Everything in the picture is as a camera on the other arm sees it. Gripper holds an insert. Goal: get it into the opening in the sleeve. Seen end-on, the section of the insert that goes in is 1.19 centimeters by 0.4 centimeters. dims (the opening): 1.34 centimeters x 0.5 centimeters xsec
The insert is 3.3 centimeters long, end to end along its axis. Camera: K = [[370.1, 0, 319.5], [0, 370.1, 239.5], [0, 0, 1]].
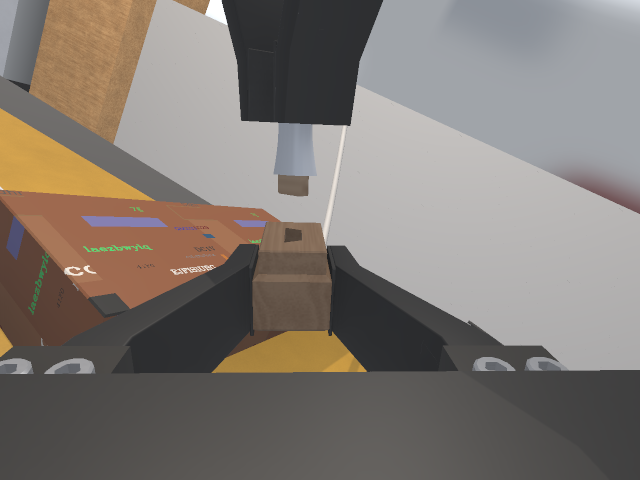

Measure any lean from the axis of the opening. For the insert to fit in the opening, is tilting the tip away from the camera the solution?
Yes
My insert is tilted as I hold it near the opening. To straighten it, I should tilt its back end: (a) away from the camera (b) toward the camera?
b
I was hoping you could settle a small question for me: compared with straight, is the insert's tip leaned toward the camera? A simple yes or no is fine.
Yes
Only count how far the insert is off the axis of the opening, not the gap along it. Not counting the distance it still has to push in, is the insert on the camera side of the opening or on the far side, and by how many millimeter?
On the far side, 2 mm.
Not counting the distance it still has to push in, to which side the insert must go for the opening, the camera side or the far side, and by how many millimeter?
To the camera side, 2 mm.
